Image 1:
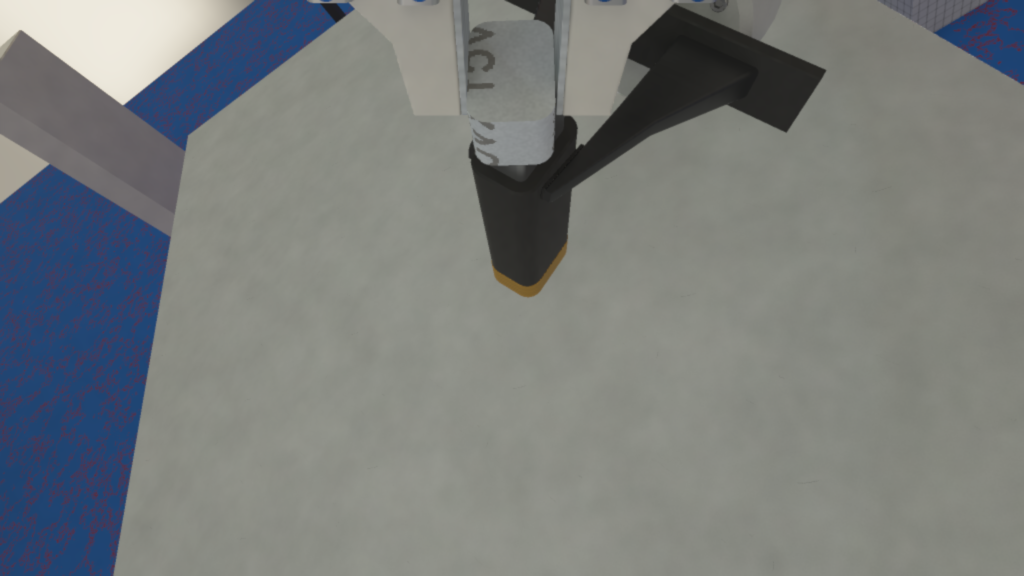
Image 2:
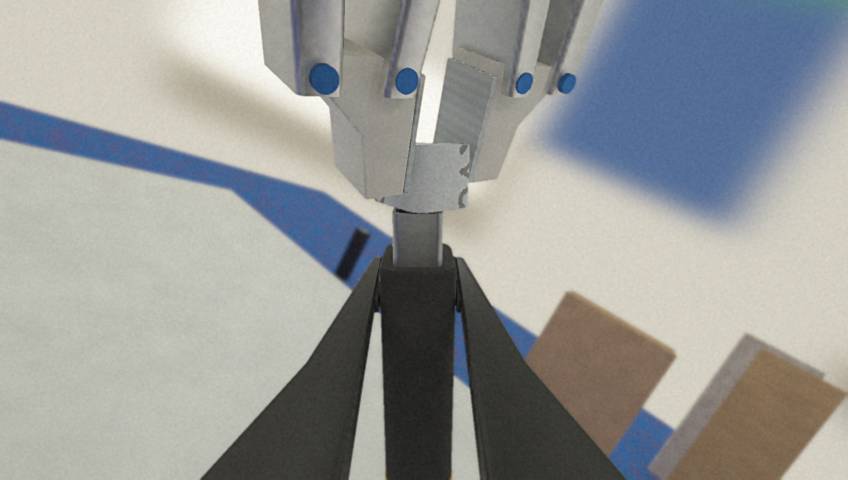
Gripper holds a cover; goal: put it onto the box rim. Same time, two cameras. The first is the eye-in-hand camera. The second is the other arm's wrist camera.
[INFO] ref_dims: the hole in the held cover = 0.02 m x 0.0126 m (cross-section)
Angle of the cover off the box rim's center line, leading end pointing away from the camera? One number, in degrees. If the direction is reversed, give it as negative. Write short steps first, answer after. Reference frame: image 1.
If it were straight, the cover would be seen about 37° from end-on
It's seen about 37° from end-on
Its back end leans 37 - 37 = 0°
Final answer: 0

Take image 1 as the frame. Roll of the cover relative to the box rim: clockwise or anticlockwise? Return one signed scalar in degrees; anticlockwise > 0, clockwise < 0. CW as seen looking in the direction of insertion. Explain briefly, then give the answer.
Across its leading end, its midline runs from [475, 118] to [552, 116]
Matched to the box rim, that would run from [482, 101] to [546, 134]
So it's rolled about 34° anticlockwise
Final answer: 34

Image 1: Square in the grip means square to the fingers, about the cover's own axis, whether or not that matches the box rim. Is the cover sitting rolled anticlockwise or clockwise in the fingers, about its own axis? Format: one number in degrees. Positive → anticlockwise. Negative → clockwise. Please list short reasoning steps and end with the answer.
Across its leading end, its midline runs from [475, 118] to [552, 116]
Square in the fingers, that would run from [475, 119] to [552, 116]
So it's rolled about 0°
Final answer: 0
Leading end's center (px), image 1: [514, 117]
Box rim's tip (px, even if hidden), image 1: [522, 109]
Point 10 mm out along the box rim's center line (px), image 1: [521, 77]
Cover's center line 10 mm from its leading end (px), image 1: [512, 86]
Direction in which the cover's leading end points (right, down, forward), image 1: [0.05, 0.35, 0.94]
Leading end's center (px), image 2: [419, 203]
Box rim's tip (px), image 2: [417, 206]
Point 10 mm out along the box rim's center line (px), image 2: [417, 165]
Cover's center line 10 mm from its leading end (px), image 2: [419, 164]
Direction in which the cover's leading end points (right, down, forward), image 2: [0.00, 0.96, 0.27]
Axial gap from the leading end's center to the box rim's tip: 0.1 mm
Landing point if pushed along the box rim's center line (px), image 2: [419, 204]
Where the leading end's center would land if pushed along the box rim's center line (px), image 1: [514, 118]
